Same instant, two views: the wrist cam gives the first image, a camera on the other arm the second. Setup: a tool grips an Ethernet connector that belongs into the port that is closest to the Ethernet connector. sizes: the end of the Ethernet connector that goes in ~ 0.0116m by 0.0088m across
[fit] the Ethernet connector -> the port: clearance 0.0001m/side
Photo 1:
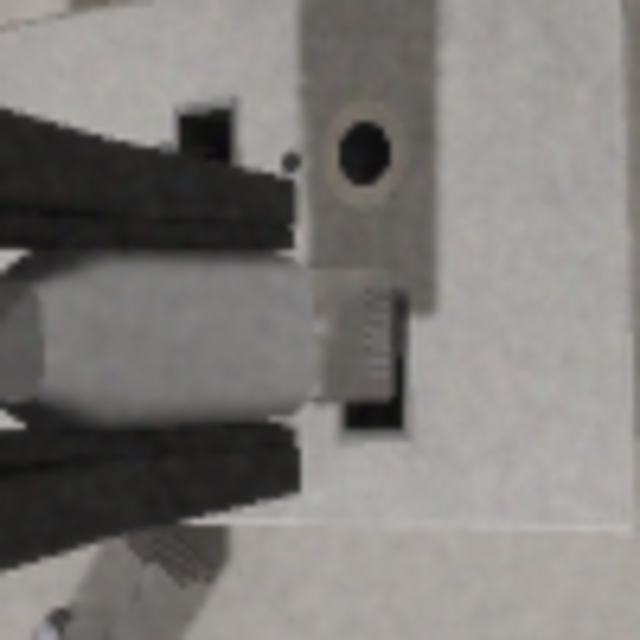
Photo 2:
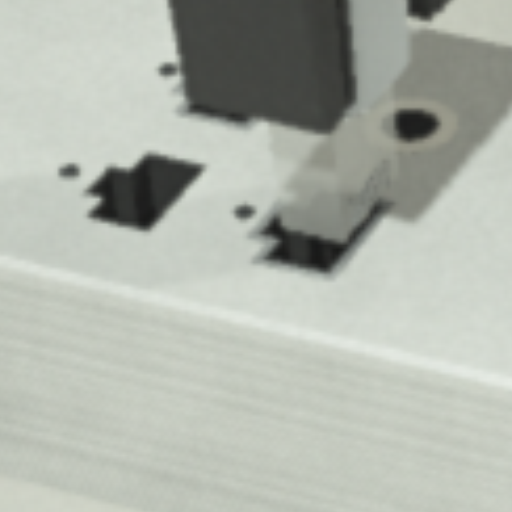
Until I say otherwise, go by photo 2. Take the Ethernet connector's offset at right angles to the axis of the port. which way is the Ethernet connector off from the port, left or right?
right
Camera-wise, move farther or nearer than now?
Nearer
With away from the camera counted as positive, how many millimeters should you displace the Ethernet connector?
-2.6 mm
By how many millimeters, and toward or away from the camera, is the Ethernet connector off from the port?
2.6 mm away from the camera.
